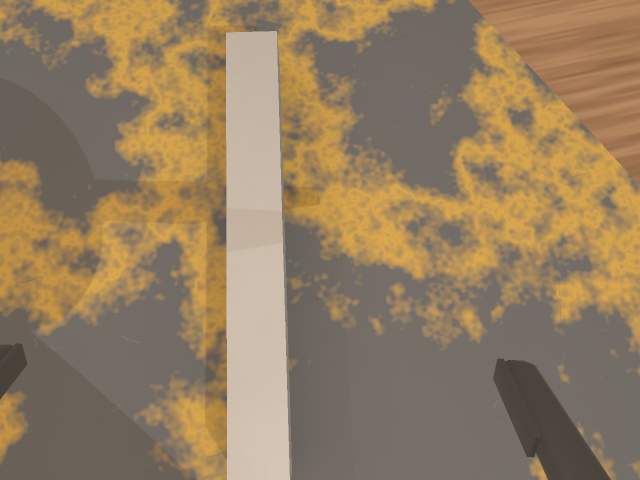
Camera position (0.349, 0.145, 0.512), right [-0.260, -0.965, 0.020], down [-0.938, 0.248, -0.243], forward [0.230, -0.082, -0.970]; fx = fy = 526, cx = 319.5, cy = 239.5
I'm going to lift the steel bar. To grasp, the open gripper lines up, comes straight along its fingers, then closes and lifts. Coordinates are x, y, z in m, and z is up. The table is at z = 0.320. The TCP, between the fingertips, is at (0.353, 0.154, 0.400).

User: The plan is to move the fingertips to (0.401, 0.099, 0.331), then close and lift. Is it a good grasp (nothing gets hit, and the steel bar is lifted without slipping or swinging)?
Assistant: No

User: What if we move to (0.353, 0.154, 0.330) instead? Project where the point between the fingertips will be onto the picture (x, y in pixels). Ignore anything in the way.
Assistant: (279, 365)

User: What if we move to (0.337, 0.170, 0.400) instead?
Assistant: (203, 464)

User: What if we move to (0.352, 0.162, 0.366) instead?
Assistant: (245, 377)

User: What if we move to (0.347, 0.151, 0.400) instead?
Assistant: (284, 389)
